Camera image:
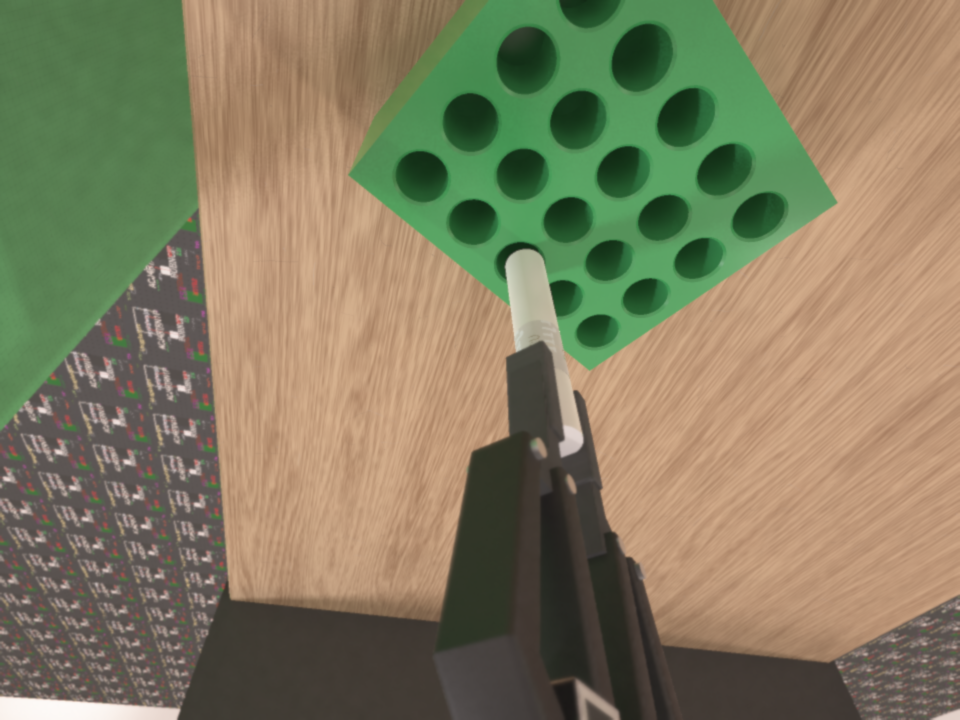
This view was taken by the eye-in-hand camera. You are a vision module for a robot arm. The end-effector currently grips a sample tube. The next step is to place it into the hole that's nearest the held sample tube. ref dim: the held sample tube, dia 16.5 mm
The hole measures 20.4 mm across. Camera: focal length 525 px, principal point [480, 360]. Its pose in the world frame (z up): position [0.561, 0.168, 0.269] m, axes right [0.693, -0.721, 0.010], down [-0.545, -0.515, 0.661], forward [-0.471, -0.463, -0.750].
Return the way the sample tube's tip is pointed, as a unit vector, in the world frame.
[0.01, 0.04, -1.00]

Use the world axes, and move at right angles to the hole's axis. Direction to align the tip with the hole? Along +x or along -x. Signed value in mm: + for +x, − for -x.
-1.5

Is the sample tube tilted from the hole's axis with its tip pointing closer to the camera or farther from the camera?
closer

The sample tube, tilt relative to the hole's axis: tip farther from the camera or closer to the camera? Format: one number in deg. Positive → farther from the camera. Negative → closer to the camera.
-2

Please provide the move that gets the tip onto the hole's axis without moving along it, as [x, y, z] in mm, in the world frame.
[-1.5, 1.5, 0.0]

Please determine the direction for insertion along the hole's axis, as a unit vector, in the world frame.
[0.00, 0.00, -1.00]

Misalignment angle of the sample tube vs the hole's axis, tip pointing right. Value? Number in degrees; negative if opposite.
-1
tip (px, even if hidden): [524, 264]
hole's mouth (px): [519, 264]
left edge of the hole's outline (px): [496, 267]
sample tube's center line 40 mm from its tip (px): [534, 323]
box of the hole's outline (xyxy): [496, 243, 543, 284]
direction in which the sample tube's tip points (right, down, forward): [-0.04, -0.69, 0.73]
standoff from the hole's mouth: 0.5 mm
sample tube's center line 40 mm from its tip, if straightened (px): [532, 320]
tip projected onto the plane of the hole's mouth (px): [524, 264]
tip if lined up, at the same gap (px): [519, 264]
